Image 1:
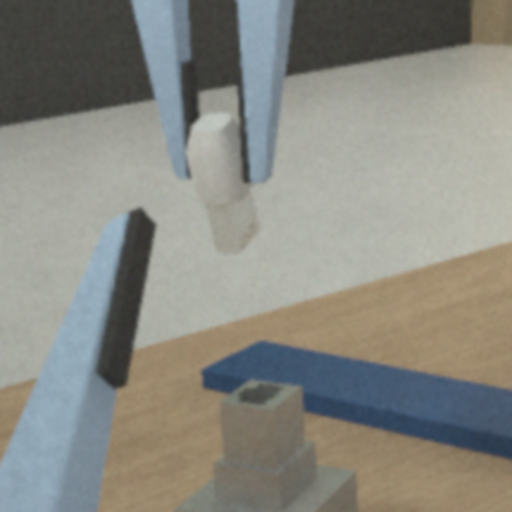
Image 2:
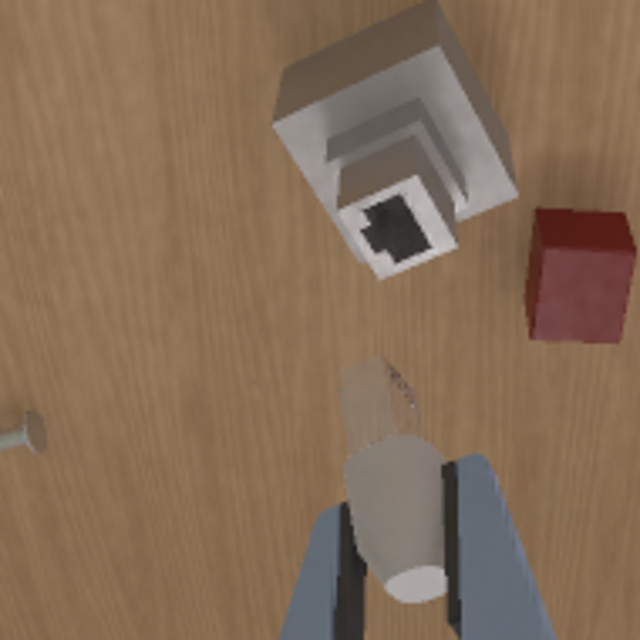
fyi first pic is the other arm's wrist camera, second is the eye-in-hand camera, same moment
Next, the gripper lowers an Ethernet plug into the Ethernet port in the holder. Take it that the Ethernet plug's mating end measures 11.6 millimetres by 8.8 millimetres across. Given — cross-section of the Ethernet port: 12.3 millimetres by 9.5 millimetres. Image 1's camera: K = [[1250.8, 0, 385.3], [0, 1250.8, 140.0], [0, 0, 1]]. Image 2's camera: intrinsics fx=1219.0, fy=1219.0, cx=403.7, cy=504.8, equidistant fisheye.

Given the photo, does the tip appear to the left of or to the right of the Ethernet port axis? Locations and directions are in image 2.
left
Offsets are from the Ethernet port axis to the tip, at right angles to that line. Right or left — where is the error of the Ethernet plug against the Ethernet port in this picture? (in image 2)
Left
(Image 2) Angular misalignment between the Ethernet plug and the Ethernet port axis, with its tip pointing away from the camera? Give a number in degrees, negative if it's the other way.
-15
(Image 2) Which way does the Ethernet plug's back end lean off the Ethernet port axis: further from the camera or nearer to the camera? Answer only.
further
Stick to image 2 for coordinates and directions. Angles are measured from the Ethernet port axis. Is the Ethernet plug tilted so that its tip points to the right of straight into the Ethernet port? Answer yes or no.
no
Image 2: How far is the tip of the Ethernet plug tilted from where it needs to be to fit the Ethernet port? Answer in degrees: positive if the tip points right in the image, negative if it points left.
-10°
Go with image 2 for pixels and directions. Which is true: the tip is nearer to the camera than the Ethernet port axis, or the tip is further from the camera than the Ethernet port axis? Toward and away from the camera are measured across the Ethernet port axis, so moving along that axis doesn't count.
further
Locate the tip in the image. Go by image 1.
[238, 241]
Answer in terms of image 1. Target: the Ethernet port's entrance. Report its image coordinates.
[261, 394]
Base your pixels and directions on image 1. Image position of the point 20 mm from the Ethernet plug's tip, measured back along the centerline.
[223, 172]
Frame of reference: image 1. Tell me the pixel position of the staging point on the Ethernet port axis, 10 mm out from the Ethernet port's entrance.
[258, 357]
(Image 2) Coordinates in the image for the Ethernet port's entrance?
[397, 229]
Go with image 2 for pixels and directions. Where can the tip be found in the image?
[377, 380]
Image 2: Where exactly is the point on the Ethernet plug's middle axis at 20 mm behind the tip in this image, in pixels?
[401, 495]
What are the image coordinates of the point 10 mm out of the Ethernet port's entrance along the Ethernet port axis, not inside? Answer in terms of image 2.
[398, 259]
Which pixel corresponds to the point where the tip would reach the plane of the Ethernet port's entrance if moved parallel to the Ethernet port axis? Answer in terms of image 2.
[380, 238]
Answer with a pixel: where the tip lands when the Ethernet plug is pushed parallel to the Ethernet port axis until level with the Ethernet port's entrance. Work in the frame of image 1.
[248, 393]
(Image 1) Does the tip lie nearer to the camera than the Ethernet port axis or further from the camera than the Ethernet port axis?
further
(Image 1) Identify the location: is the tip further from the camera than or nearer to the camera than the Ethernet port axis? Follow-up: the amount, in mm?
1.5 mm further
